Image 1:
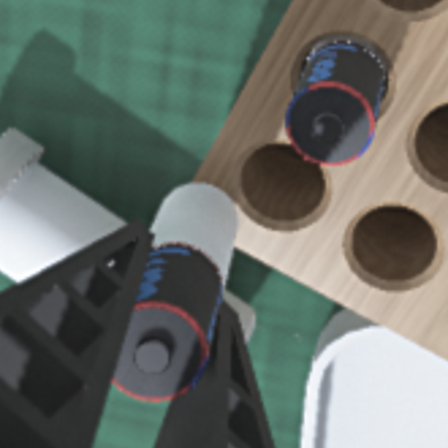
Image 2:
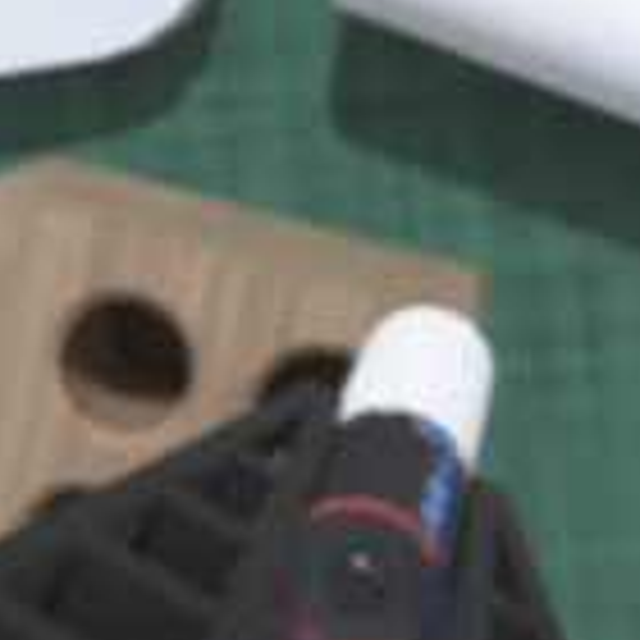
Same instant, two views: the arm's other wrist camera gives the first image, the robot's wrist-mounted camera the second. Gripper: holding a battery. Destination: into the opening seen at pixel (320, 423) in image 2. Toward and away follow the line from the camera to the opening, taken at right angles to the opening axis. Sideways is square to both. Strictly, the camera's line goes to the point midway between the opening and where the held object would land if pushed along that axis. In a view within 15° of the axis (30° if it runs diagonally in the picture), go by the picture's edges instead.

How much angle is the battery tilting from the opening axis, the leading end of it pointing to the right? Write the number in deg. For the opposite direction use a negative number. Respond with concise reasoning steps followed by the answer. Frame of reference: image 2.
Leading end at [427, 369]
50 mm back along its center line: [357, 579]
If it were straight, that would be at [408, 496]
The difference has a component of 54.2 px to the left
At about 12.26 px/mm, that's 54.2 / 12.26 = 4.4 mm
Its back end leans asin(4.4 / 50) = 5° that way, so its leading end points to the right
So: 5

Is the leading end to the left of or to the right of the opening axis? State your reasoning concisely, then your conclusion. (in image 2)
Leading end at [427, 369], opening at [320, 423]
Gap along the axis ≈ 6.7 mm
Pushed straight in, it lands at [428, 357]
Its miss has a component of 110.4 px to the right
Scale that way ≈ 8.82 px/mm
Offset = 110.4 / 8.82 = 12.5 mm
So: right

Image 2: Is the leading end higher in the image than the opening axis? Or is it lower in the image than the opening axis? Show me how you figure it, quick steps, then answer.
Leading end at [427, 369], opening at [320, 423]
Gap along the axis ≈ 6.7 mm
Pushed straight in, it lands at [428, 357]
Its miss has a component of 65.4 px toward the top of the picture
Scale that way ≈ 8.62 px/mm
Offset = 65.4 / 8.62 = 7.6 mm
So: higher

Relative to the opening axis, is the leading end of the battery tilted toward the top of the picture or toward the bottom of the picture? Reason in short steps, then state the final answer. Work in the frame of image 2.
Leading end at [427, 369]
50 mm back along its center line: [357, 579]
If it were straight, that would be at [408, 496]
The difference has a component of 86.0 px toward the bottom of the picture
At about 11.64 px/mm, that's 86.0 / 11.64 = 7.4 mm
Its back end leans asin(7.4 / 50) = 9° that way, so its leading end points toward the top of the picture
So: up

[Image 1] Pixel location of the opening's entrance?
[281, 185]

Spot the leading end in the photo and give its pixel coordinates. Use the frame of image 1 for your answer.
[198, 220]

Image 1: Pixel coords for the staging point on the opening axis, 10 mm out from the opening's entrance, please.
[272, 210]

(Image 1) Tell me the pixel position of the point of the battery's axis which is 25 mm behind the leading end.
[179, 276]

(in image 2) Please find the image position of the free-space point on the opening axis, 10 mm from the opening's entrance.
[311, 444]

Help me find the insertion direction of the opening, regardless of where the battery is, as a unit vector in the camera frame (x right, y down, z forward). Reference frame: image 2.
[-0.09, -0.05, 0.99]

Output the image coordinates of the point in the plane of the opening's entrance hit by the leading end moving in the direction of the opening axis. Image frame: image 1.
[207, 203]
